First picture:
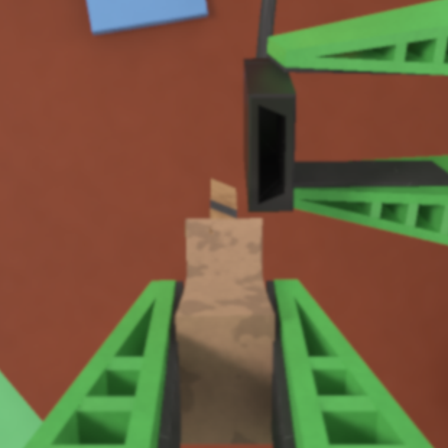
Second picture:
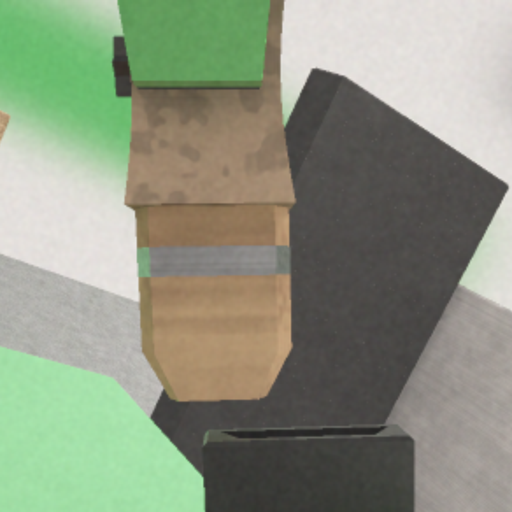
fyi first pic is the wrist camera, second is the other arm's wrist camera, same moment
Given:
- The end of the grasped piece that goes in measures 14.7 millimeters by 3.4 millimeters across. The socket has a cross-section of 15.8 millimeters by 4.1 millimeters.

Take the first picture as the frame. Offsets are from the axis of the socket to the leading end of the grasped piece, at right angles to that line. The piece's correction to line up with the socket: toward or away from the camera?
Toward

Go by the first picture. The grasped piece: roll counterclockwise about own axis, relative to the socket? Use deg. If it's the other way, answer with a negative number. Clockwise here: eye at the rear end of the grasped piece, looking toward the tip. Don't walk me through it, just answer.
0.0

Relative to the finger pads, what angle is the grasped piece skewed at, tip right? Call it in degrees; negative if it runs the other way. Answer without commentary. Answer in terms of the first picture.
0.0

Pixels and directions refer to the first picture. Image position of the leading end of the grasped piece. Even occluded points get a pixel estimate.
(223, 212)

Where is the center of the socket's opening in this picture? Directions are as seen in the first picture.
(271, 155)

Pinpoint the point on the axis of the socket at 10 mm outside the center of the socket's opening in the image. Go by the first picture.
(276, 181)

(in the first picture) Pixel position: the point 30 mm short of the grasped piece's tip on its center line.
(225, 327)

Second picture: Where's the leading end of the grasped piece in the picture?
(218, 398)

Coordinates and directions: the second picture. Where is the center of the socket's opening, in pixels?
(306, 432)

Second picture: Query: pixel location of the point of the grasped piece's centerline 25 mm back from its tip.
(209, 133)

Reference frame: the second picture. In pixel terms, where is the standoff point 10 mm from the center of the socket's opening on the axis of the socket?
(304, 322)

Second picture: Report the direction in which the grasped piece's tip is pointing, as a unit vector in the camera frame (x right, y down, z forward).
[0.02, 0.99, 0.16]

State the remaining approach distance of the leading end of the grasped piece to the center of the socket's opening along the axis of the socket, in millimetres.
2.4 mm

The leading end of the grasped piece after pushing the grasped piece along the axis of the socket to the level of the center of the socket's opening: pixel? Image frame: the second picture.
(219, 422)

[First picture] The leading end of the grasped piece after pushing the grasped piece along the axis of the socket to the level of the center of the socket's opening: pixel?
(223, 206)
